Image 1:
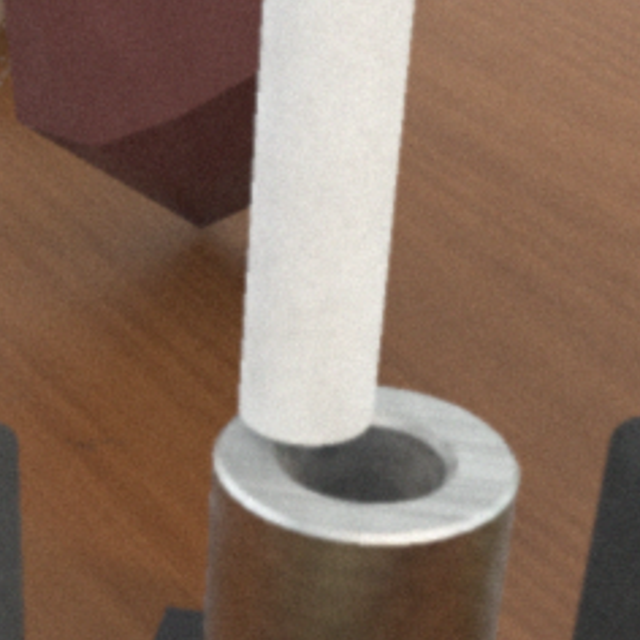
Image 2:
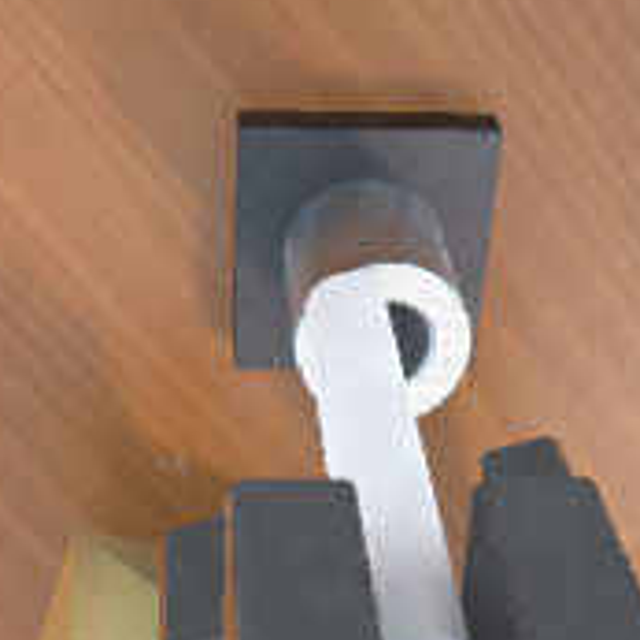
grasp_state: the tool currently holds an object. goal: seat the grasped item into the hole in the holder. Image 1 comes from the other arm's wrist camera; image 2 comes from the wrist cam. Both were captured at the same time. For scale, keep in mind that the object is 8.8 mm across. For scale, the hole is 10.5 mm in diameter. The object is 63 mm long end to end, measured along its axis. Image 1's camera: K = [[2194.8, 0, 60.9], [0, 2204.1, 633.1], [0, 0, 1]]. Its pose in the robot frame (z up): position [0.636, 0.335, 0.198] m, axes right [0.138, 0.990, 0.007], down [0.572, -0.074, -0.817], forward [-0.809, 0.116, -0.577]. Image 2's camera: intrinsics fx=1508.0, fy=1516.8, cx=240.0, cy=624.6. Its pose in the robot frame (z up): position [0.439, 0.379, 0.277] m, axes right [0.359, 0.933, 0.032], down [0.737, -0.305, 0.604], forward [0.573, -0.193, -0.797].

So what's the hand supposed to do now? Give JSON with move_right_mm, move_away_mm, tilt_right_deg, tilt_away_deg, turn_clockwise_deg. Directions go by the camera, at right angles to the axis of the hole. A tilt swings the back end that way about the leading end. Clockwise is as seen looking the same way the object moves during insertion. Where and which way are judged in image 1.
{"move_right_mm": 4.1, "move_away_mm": -4.9, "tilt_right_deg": 0, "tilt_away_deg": 0, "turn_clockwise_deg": 0}
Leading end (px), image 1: (305, 411)
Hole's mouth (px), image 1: (365, 455)
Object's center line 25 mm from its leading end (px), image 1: (335, 43)
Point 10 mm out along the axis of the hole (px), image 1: (379, 315)
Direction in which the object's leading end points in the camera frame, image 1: [-0.01, 0.82, 0.58]
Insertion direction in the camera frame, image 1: [-0.01, 0.82, 0.58]
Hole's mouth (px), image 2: (384, 348)
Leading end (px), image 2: (345, 311)
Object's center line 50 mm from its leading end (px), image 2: (398, 580)
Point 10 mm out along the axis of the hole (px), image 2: (394, 392)
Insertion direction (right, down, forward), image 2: [-0.03, -0.60, 0.80]
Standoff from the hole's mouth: 0.1 mm
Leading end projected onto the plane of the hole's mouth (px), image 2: (345, 311)
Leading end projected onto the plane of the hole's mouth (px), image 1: (305, 413)
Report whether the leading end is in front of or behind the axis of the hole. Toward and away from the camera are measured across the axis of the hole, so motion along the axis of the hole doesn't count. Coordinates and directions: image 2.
In front
